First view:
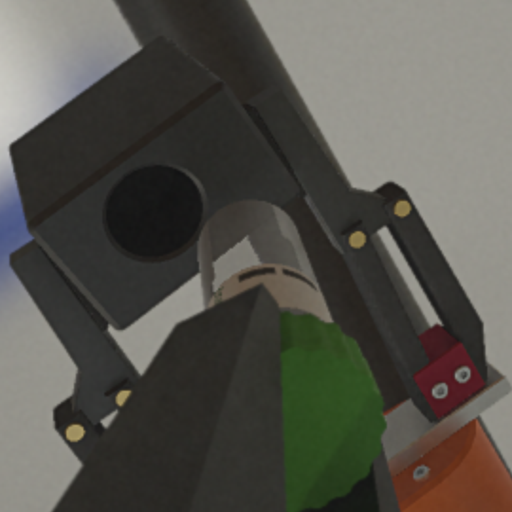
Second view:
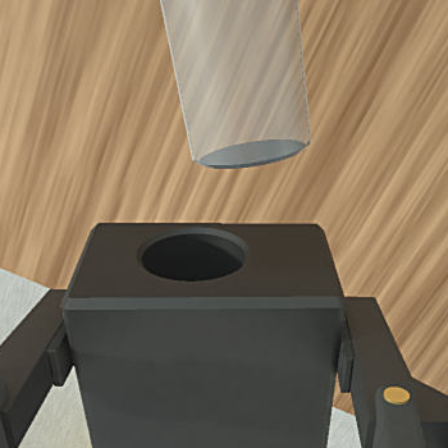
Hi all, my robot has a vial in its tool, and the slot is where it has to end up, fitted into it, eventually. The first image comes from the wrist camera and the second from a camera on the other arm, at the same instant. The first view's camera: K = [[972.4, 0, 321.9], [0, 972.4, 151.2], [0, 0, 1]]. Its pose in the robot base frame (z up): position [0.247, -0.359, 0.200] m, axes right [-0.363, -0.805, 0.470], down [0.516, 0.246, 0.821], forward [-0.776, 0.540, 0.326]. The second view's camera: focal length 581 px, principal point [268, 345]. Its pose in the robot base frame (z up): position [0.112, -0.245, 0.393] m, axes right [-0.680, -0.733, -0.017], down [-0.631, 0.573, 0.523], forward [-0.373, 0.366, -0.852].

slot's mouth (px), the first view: [156, 213]
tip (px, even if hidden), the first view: [248, 246]
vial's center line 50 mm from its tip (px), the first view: [275, 354]
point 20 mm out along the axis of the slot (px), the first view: [174, 242]
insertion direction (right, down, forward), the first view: [-0.35, -0.27, 0.90]
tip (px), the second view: [252, 153]
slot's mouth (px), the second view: [193, 252]
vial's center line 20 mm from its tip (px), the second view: [234, 34]
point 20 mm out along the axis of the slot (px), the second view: [189, 165]
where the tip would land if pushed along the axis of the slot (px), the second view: [250, 272]
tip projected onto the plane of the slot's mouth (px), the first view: [218, 209]
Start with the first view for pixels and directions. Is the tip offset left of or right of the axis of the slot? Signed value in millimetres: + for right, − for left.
15.5
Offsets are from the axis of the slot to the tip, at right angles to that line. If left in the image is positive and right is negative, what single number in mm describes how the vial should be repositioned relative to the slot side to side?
+15.5 mm
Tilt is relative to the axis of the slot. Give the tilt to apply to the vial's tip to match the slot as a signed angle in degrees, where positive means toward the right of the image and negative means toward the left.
-11°
